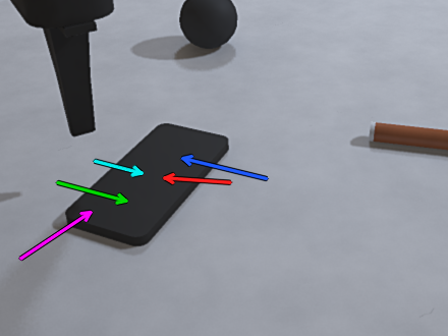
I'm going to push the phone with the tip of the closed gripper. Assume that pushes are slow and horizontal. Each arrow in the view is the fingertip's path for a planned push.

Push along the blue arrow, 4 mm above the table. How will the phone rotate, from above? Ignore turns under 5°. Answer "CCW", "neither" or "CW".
CCW
